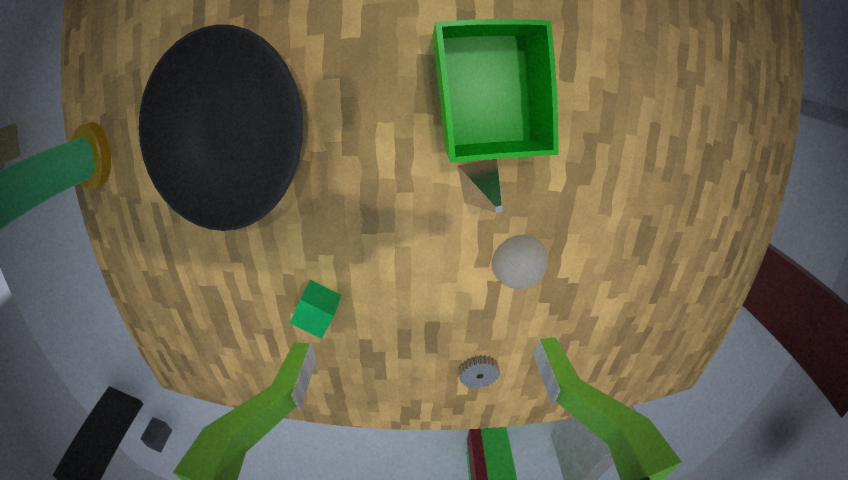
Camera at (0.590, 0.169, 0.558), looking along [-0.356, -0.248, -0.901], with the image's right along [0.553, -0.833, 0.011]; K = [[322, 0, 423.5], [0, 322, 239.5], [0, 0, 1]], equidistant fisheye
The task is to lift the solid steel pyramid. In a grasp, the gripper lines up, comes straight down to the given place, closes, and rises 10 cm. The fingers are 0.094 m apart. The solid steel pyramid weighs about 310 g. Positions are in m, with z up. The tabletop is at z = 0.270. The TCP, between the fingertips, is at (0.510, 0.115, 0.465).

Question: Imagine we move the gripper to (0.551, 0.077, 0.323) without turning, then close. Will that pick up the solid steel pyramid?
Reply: Yes.

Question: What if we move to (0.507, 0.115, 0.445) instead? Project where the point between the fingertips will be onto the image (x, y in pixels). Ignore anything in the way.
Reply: (421, 327)

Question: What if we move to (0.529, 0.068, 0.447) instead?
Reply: (525, 338)
